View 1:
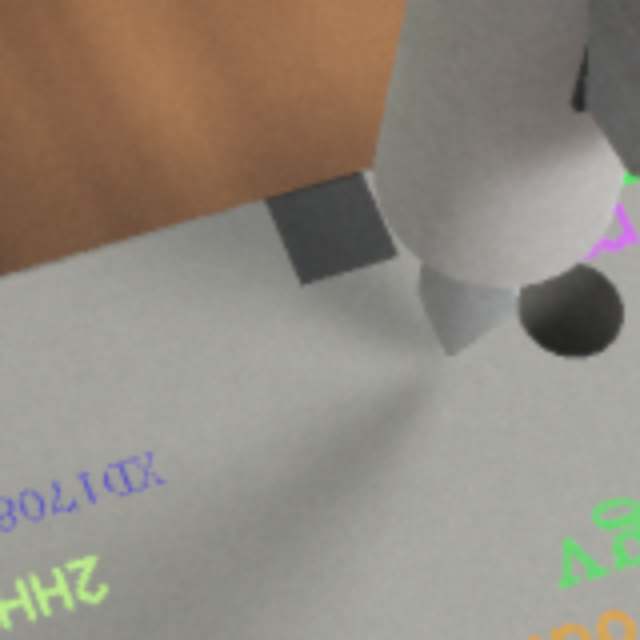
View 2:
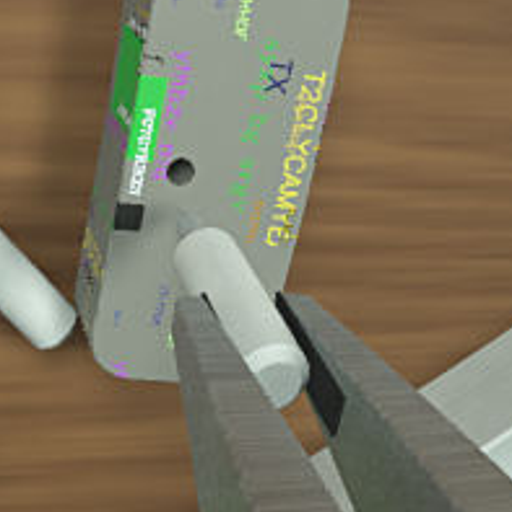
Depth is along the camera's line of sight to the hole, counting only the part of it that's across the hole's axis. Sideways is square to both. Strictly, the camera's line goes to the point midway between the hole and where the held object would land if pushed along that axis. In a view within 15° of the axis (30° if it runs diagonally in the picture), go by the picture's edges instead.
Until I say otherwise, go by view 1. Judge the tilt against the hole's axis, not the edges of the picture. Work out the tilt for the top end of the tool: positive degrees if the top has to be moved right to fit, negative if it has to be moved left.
+2°

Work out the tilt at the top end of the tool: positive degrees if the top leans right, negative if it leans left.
-2°

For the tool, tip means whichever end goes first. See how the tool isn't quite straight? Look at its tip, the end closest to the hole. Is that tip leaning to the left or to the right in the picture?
Right

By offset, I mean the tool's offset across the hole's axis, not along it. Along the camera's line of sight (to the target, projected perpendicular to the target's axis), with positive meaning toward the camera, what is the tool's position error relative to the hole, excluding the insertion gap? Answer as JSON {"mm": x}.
{"mm": 5.9}

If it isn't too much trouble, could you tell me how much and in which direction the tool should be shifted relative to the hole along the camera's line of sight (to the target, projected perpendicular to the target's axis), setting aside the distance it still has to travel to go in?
5.9 mm away from the camera

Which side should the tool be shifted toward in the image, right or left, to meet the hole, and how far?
Right, 5.4 mm

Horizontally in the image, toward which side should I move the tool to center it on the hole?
The right.

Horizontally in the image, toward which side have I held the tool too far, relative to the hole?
The left.
